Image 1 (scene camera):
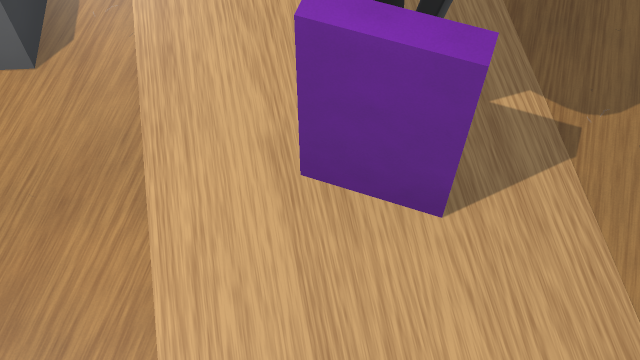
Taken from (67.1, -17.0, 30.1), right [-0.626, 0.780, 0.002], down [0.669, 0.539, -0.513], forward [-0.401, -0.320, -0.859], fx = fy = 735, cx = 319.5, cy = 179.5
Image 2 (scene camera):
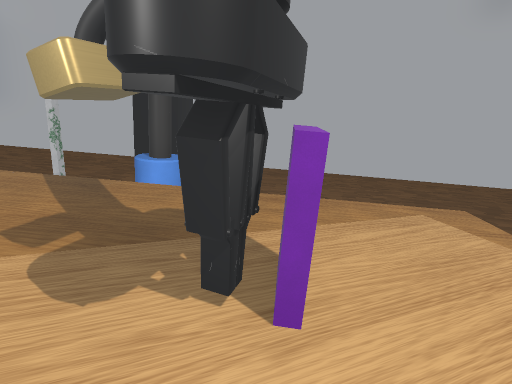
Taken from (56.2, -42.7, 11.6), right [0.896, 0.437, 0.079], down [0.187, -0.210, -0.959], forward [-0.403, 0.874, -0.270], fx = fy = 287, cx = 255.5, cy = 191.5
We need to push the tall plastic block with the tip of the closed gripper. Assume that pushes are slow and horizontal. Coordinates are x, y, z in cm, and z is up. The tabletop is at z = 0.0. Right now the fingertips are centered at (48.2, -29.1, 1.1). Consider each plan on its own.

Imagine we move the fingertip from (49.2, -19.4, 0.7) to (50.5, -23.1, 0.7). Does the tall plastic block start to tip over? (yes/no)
no

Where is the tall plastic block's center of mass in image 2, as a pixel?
(296, 216)

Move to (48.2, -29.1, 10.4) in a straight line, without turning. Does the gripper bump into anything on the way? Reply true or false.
false
